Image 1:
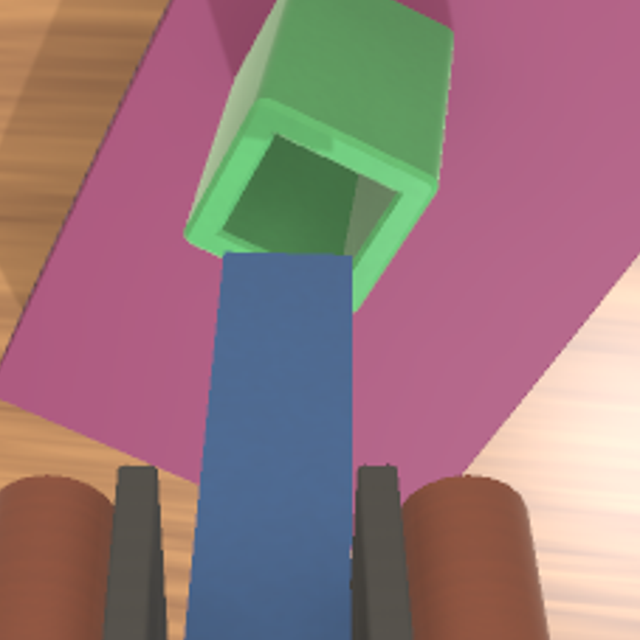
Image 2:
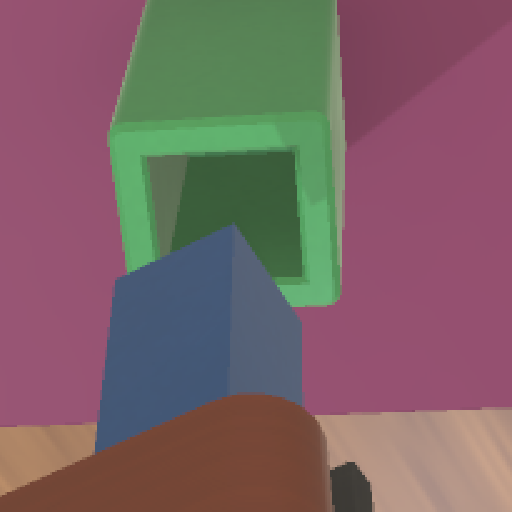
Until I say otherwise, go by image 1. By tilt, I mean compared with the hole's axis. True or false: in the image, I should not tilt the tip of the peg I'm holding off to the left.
True
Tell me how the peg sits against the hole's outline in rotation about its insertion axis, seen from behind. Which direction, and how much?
Counterclockwise, 24 degrees
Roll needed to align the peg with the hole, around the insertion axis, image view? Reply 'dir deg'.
cw 24
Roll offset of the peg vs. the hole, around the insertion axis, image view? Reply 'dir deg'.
ccw 24
